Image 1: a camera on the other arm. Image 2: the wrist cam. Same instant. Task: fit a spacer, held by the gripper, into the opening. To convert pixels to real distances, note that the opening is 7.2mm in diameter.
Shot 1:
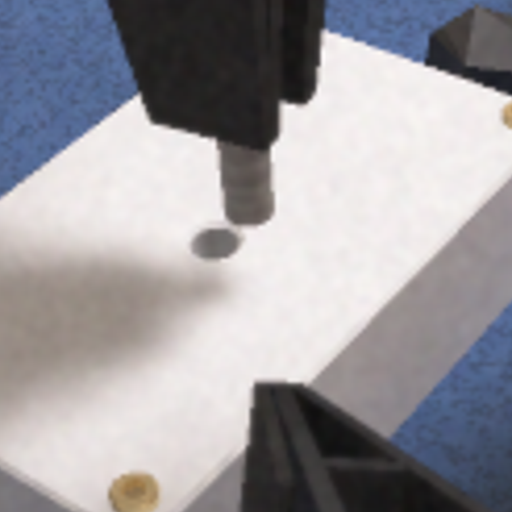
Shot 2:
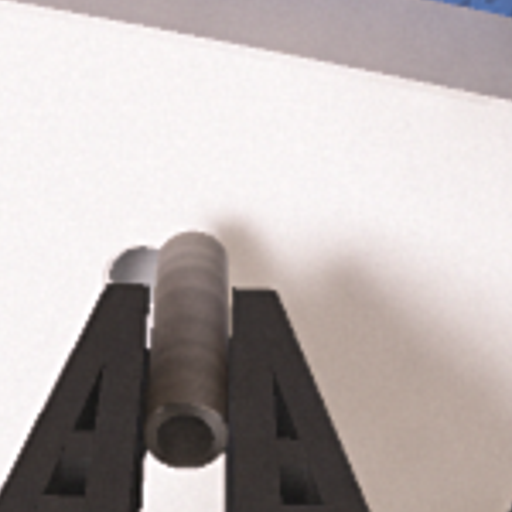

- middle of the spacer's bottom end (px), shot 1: (249, 210)
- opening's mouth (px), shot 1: (214, 240)
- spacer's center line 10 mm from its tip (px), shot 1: (244, 150)
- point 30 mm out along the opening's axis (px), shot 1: (194, 63)
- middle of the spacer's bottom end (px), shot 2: (192, 262)
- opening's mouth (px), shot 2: (143, 279)
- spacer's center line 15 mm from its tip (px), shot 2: (188, 350)
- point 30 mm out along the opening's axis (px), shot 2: (126, 455)
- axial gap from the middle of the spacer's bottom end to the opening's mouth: 12.1 mm
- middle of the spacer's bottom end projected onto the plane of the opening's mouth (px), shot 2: (194, 202)
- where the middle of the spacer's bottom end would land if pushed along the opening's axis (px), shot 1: (255, 279)
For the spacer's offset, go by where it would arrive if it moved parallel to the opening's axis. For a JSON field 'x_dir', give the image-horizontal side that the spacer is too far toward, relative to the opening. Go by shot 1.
right
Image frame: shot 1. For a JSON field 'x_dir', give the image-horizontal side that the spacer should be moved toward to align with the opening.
left
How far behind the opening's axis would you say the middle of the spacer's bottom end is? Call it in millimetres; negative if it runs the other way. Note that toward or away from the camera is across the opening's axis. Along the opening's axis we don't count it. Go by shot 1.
-9.2
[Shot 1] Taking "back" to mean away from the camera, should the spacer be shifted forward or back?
back
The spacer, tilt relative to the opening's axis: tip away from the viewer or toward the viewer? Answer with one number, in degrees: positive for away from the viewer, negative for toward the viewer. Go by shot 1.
0
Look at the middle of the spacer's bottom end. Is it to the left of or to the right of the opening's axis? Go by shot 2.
right
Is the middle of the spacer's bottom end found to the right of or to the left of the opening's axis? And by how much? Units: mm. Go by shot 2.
right, 4.7 mm
